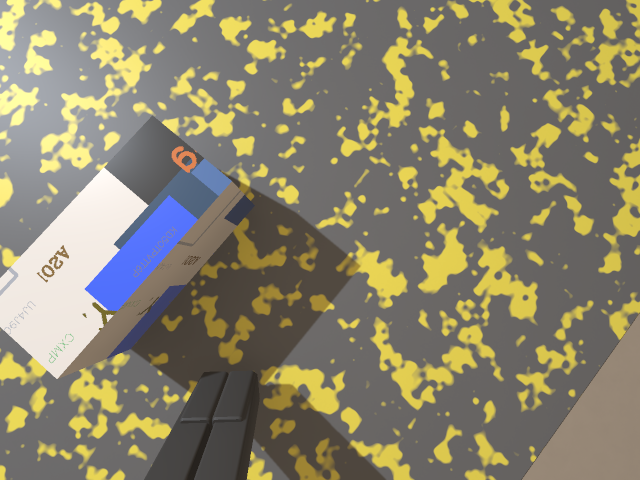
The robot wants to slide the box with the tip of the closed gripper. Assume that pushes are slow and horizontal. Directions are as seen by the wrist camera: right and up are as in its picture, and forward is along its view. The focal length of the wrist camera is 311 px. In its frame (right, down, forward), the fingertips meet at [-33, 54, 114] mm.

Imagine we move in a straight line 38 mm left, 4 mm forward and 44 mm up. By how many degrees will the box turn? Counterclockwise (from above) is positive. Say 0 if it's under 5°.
-34
